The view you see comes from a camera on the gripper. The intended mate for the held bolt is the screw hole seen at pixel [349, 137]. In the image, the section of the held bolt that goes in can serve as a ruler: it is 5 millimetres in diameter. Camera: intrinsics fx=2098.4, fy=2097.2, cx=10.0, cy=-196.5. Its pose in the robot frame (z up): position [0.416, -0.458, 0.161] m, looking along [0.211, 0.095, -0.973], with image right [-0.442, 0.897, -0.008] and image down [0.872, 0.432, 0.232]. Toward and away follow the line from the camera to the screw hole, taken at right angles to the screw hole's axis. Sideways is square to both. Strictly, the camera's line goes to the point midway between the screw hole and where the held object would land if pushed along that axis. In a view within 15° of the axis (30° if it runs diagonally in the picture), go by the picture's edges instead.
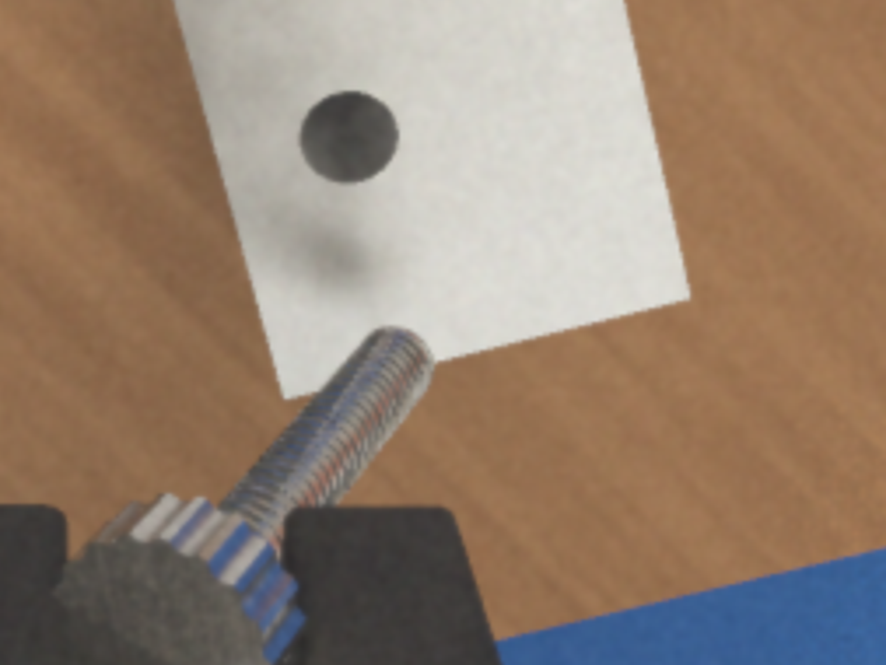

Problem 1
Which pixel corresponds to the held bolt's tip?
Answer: (398, 360)
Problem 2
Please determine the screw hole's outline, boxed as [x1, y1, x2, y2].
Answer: [299, 91, 398, 183]
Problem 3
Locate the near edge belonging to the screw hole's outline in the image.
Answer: (333, 93)
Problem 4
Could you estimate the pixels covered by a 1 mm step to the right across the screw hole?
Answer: 15.3
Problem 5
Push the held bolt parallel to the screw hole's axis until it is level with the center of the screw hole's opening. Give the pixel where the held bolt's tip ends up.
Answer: (383, 315)
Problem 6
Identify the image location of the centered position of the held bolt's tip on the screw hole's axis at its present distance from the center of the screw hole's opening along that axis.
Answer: (363, 175)
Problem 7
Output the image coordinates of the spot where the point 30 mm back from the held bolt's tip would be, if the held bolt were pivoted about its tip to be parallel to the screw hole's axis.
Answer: (501, 652)
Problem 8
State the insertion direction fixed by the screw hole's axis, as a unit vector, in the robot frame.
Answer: [0.00, 0.00, -1.00]
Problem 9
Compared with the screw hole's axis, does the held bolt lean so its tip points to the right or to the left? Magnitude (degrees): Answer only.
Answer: right, 25°
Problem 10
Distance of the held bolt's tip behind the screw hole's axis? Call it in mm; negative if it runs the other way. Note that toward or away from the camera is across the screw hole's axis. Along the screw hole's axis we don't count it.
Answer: 13
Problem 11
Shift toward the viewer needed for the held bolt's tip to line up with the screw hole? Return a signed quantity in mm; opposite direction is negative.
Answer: 13
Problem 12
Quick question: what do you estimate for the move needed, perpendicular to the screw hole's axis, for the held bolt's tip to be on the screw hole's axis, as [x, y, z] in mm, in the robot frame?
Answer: [-10.2, -8.1, 0.0]
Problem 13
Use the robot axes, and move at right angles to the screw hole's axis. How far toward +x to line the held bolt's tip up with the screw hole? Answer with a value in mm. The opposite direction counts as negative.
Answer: -10
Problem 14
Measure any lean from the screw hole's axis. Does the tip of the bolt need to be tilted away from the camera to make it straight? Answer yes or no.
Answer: no
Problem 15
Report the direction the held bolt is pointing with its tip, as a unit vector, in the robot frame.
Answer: [-0.16, 0.44, -0.88]
